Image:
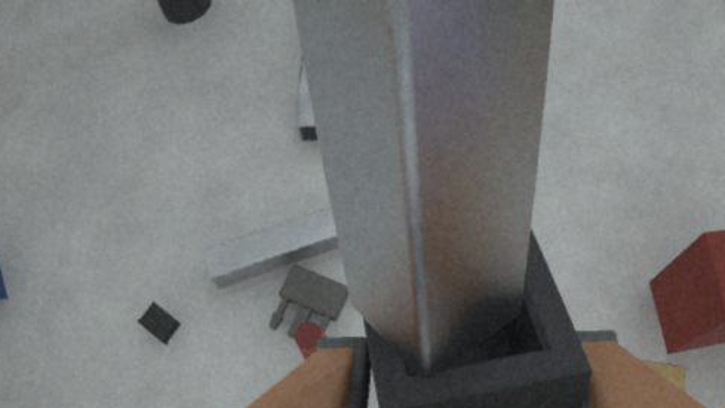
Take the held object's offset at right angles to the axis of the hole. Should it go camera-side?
No.

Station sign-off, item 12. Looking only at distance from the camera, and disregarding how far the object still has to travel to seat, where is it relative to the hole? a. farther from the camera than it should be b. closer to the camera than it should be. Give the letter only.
b

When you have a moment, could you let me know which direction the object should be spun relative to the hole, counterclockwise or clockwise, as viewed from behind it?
Clockwise

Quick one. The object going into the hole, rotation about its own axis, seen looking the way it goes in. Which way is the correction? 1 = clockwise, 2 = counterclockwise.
1

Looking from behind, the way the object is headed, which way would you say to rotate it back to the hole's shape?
Clockwise.

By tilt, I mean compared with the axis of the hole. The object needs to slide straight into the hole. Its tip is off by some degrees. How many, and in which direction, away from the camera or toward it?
2 degrees, away from the camera.

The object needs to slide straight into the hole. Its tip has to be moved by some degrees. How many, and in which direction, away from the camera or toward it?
2 degrees, toward the camera.

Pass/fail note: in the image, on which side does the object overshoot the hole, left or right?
Left

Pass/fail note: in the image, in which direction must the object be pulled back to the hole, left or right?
Right

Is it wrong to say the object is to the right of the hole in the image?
Yes
